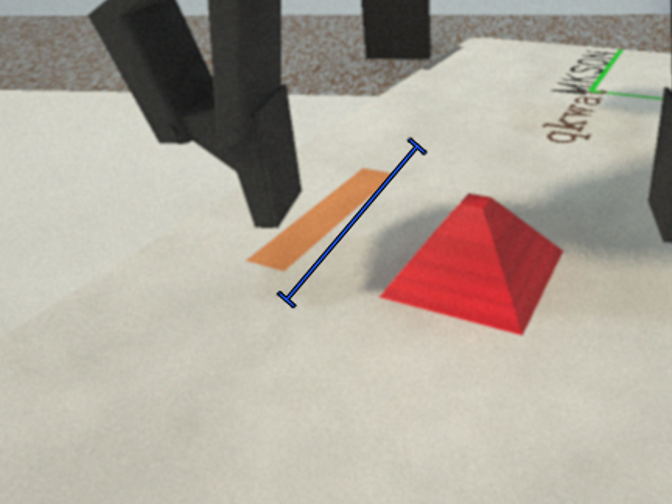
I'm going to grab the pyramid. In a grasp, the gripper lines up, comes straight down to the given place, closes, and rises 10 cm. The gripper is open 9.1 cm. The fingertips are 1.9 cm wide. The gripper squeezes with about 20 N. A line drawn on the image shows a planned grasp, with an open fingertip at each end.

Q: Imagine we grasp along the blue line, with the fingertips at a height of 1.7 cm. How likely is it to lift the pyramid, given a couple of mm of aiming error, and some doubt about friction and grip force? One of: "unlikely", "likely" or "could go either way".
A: unlikely
